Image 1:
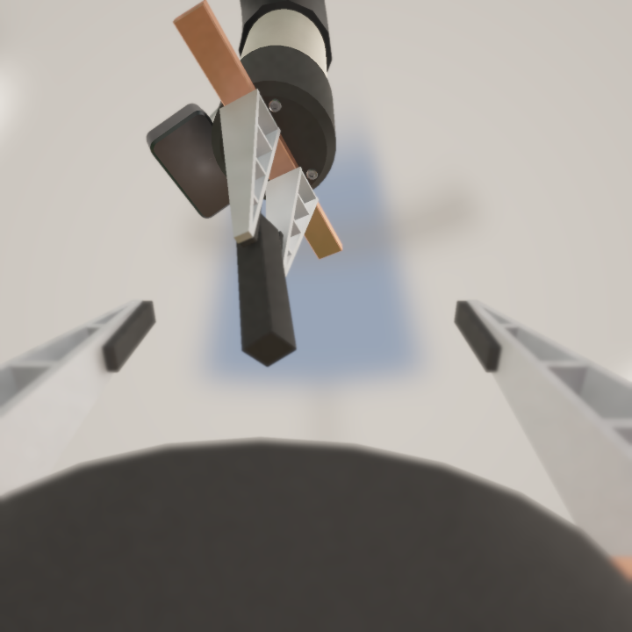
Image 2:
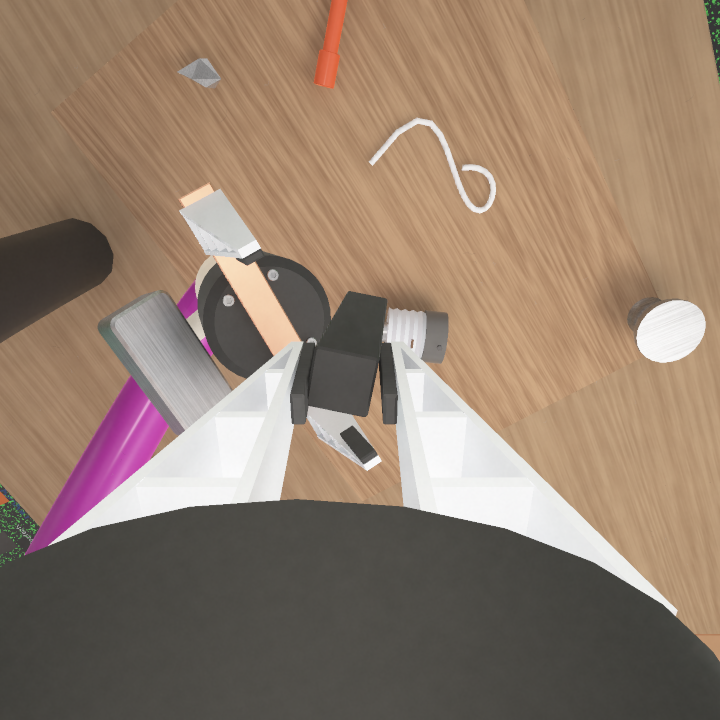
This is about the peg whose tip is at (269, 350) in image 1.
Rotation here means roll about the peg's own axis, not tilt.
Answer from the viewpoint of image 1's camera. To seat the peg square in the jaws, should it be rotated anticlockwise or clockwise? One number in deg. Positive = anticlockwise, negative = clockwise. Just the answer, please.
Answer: -11

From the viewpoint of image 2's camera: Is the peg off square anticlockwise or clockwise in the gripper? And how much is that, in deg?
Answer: clockwise, 11°
